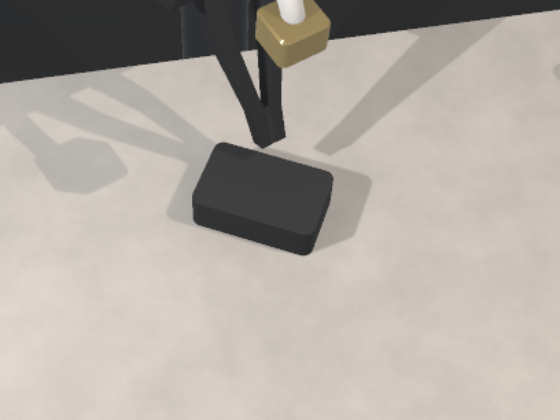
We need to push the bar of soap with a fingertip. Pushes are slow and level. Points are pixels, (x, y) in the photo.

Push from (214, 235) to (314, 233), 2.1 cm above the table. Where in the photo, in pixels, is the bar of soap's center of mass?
(262, 198)

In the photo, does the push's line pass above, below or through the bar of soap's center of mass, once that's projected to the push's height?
Below it

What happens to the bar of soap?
It slides, and turns counterclockwise by about 15° (seen from above).
